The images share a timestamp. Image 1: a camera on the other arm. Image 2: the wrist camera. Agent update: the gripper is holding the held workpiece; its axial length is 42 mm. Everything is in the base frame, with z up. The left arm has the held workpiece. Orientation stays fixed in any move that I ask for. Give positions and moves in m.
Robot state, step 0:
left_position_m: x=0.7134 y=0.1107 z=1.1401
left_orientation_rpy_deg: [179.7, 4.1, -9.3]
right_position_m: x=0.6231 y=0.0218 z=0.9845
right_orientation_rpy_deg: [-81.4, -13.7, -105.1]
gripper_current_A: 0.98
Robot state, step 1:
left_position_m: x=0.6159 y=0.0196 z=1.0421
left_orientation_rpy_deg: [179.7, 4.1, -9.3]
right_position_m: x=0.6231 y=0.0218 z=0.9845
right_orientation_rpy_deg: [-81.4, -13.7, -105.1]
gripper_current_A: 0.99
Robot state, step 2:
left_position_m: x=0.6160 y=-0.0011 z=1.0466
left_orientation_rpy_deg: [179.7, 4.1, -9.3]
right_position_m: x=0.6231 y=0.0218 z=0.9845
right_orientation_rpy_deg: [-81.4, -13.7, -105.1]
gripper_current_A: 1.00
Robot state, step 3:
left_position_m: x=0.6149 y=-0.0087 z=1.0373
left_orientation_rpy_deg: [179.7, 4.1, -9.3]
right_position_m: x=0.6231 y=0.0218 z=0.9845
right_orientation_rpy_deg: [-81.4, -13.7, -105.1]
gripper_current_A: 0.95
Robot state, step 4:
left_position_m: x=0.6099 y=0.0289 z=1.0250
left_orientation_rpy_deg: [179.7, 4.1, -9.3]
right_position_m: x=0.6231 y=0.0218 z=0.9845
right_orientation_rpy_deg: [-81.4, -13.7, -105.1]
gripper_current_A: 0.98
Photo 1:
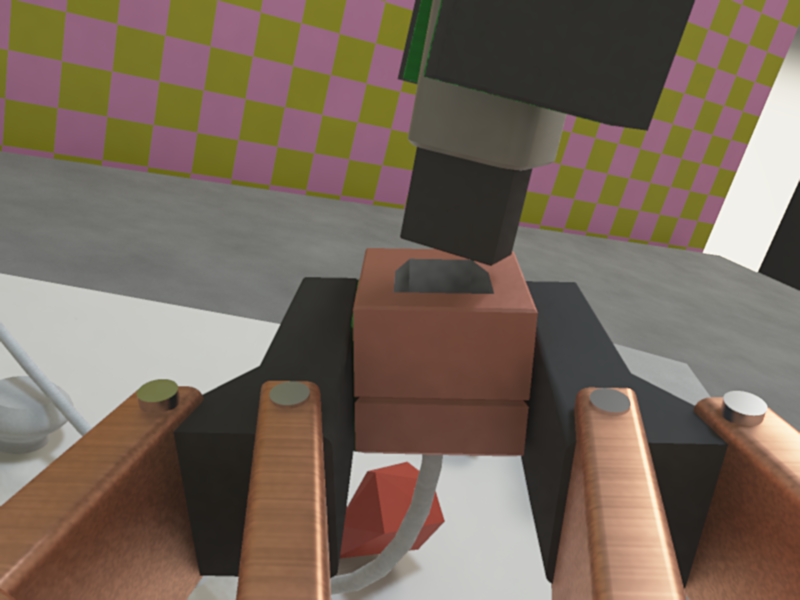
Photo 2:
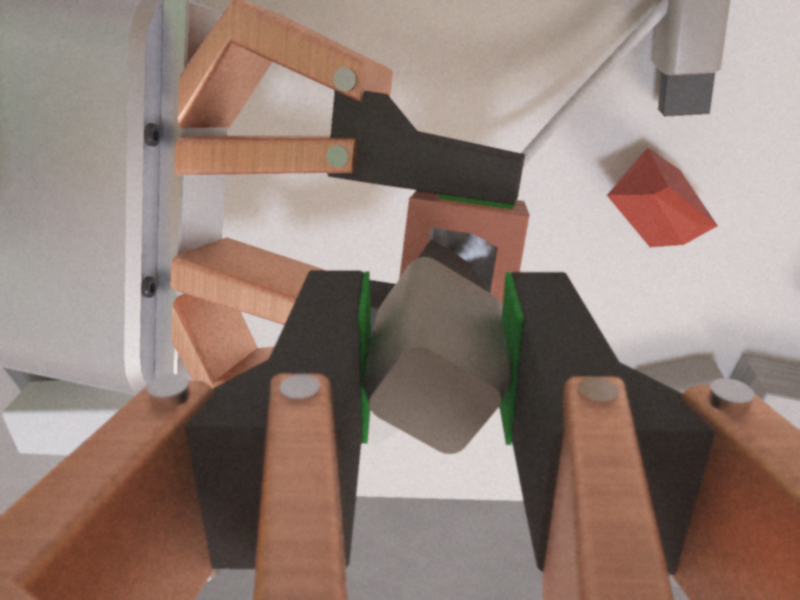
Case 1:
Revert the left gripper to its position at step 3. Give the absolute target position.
x=0.6149 y=-0.0087 z=1.0373
